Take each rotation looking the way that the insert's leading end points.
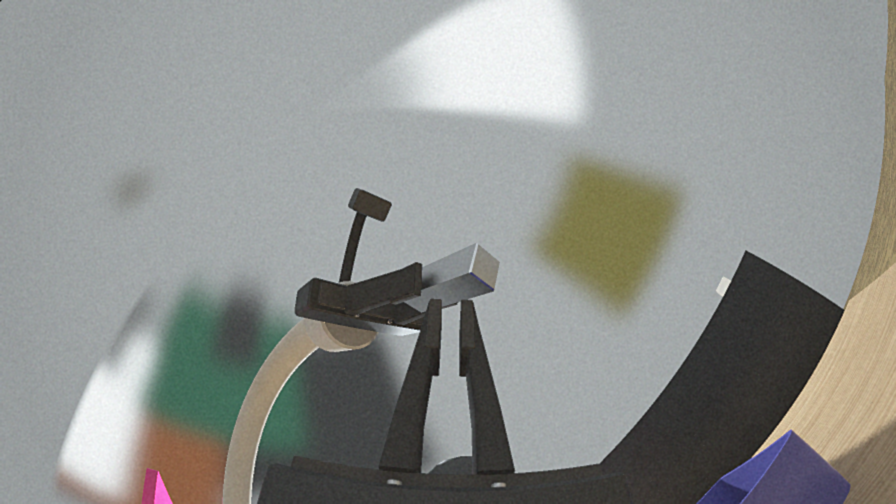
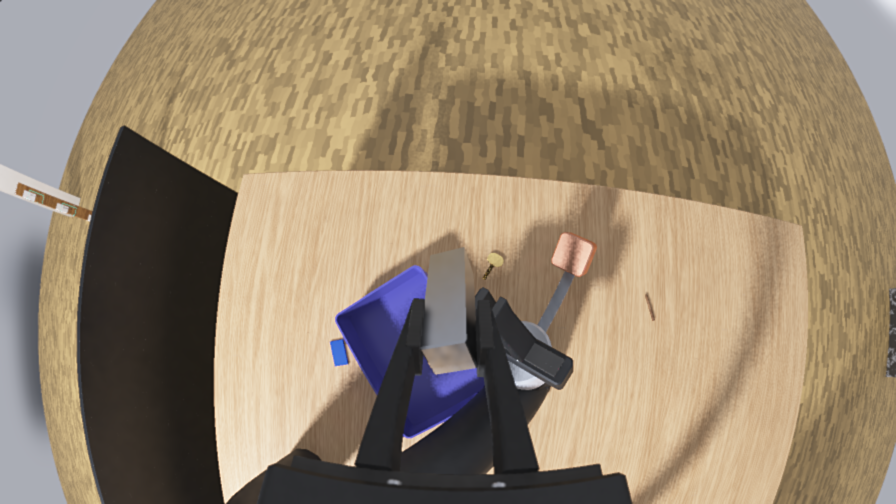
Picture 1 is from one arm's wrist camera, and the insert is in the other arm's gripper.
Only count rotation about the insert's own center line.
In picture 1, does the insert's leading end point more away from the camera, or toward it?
Toward
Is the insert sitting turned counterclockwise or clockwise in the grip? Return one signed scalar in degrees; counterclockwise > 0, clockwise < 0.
18
